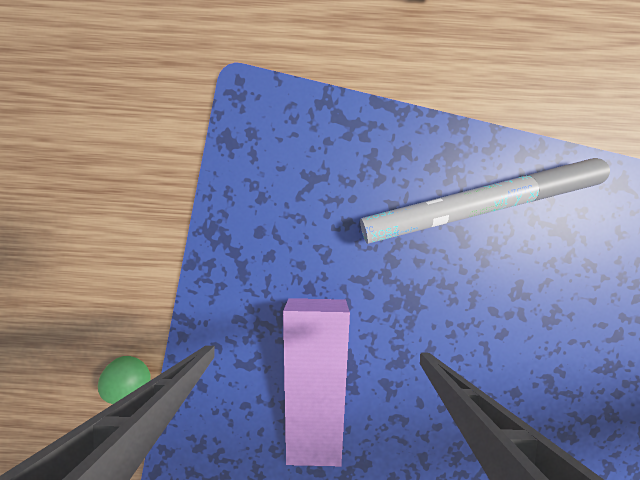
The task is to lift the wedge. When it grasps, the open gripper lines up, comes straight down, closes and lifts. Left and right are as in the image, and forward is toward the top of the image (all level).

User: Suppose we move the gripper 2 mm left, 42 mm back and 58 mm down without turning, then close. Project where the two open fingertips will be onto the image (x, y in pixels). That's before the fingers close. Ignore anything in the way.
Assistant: (252, 365) and (378, 369)

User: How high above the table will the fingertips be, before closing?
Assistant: 4 mm

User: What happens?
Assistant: It's held firmly, and lifts cleanly.

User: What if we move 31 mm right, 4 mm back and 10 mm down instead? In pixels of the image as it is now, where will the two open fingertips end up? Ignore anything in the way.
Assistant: (294, 348) and (480, 354)
